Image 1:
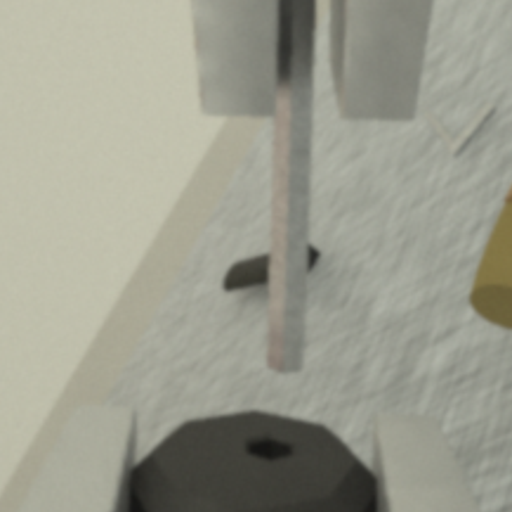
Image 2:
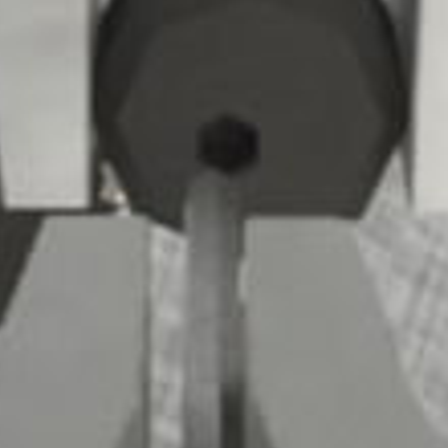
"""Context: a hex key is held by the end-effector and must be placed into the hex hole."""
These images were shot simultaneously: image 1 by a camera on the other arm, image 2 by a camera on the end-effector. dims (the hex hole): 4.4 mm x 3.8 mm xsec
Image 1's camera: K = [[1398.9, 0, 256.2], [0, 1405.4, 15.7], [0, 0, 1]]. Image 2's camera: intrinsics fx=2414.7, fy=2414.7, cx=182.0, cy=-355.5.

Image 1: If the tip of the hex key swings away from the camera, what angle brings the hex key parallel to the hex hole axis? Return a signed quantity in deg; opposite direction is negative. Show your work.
Tip at [285, 366]
30 mm back along its center line: [296, 28]
If it were straight, that would be at [296, 28]
The difference has a component of 0.0 px away from the camera
At about 2.24 px/mm, that's 0.0 / 2.24 = 0.0 mm
Its tail end leans asin(0.0 / 30) = 0° that way
=> 0
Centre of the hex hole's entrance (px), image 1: [270, 446]
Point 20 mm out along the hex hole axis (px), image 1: [277, 230]
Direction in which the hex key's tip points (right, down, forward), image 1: [-0.03, 0.98, 0.18]
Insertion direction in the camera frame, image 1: [-0.03, 0.98, 0.18]
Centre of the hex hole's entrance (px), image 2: [228, 147]
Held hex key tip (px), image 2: [212, 193]
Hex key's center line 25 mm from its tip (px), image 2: [212, 394]
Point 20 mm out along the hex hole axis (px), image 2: [230, 287]
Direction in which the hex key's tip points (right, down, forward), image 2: [0.01, -0.21, 0.98]
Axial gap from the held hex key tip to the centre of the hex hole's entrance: 7.8 mm
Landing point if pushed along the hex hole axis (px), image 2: [211, 143]
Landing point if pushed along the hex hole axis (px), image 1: [283, 448]
